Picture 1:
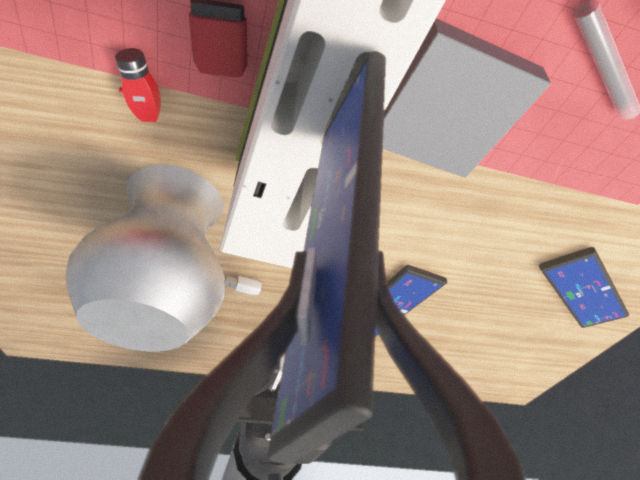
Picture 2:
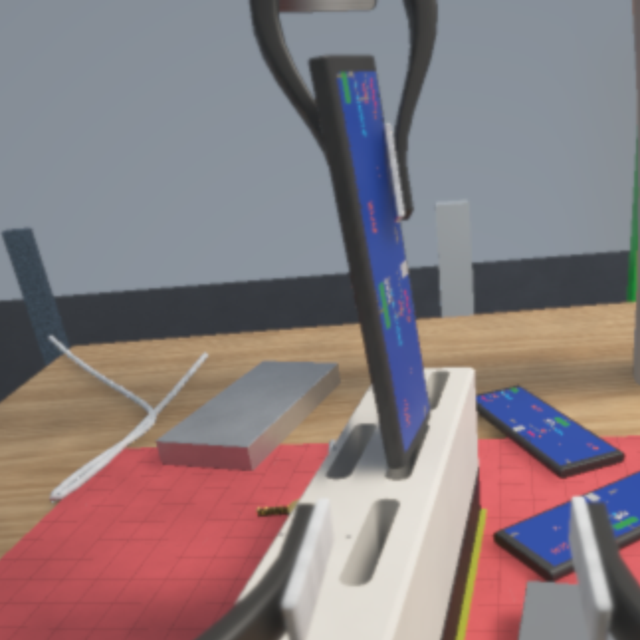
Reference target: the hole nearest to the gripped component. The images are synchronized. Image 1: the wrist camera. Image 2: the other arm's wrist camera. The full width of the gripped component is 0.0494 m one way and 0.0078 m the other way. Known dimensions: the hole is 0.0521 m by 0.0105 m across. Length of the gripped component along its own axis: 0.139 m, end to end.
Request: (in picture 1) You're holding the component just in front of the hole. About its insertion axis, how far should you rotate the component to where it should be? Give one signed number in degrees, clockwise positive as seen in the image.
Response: -4°

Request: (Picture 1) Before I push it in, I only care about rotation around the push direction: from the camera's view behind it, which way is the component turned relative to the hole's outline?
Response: Clockwise

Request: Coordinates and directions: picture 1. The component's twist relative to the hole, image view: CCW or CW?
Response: CW

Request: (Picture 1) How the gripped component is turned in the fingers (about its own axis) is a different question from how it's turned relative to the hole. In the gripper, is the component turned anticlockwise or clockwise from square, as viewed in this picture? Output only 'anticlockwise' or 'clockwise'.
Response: clockwise

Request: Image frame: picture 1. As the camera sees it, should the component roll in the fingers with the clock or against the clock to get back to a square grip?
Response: against the clock

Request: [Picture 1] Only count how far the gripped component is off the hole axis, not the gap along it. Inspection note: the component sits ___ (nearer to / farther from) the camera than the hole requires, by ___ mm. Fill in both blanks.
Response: Nearer to, 3.7 mm

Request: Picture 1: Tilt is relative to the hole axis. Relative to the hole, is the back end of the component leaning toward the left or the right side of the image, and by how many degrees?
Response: Toward the left side, 4 degrees

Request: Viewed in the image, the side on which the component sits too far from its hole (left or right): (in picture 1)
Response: Right

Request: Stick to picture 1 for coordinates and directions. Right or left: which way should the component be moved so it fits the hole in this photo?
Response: left
